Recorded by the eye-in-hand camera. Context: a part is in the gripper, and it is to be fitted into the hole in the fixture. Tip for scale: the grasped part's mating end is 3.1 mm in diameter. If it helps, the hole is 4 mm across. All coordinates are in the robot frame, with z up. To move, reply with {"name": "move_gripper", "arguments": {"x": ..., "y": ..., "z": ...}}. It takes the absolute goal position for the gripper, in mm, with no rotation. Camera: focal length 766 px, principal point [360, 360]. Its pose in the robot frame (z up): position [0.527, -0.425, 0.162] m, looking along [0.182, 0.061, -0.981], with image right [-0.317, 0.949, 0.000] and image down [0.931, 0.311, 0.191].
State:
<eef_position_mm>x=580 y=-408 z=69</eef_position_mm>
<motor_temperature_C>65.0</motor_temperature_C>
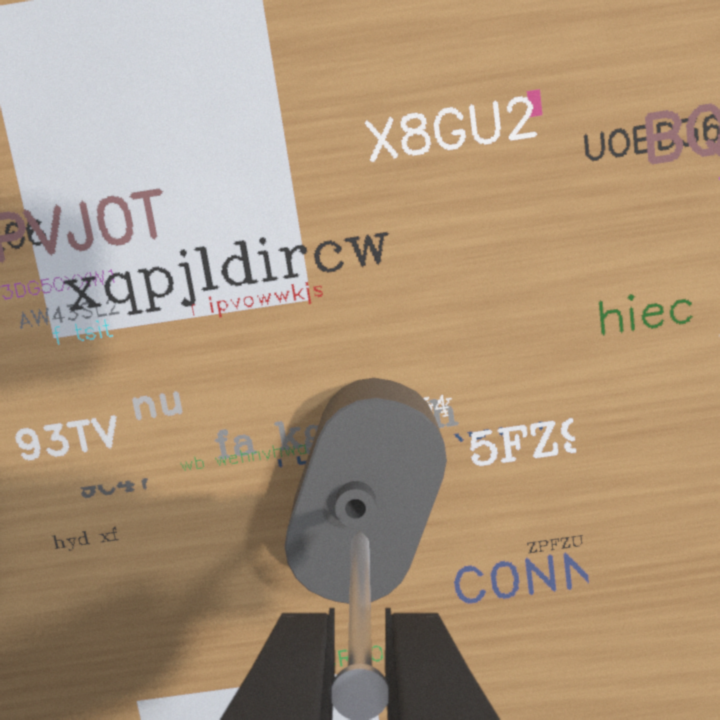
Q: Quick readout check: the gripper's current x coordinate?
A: 580
